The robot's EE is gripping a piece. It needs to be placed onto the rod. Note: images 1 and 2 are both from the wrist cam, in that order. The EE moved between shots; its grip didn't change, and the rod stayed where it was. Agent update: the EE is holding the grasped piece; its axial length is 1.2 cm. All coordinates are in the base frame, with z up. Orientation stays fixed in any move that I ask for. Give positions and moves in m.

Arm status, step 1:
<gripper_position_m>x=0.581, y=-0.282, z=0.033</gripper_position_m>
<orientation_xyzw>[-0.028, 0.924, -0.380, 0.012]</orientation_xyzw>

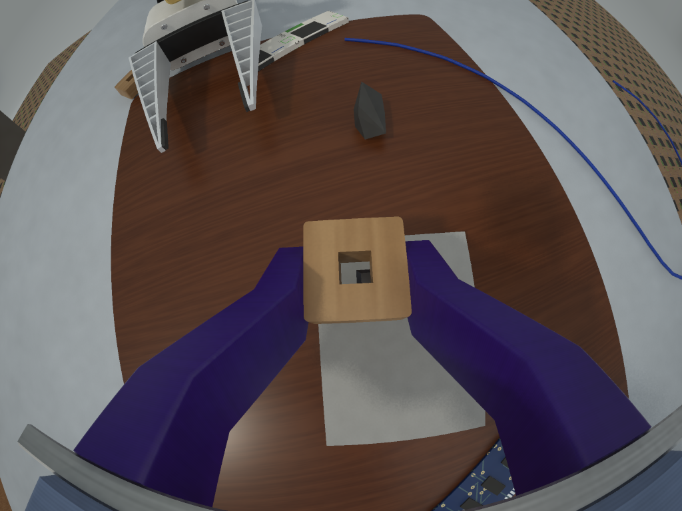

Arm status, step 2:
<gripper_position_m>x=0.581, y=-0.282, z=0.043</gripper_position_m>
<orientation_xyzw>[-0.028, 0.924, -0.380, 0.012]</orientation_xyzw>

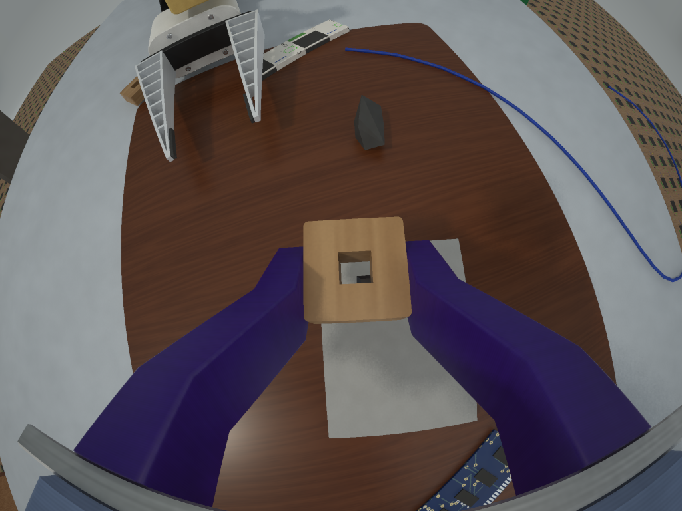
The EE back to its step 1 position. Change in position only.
x=0.000, y=0.000, z=-0.010
